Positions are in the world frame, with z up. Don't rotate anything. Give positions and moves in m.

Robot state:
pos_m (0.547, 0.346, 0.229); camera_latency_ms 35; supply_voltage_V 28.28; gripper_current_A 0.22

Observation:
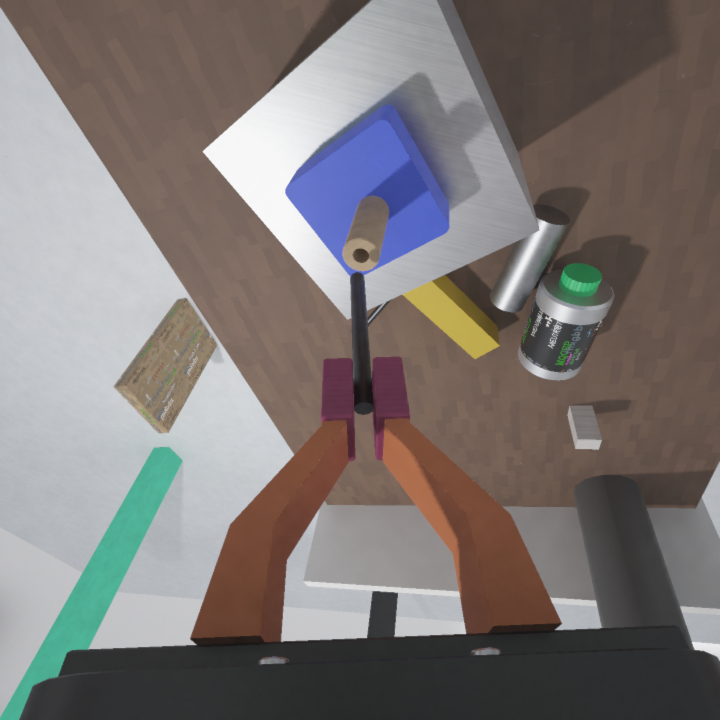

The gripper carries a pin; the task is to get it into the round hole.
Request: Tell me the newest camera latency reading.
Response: 35 ms

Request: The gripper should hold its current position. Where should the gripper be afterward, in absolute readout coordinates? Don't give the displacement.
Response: (0.547, 0.346, 0.229)

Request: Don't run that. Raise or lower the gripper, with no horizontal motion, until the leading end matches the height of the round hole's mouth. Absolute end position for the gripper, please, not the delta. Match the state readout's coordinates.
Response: (0.547, 0.346, 0.220)
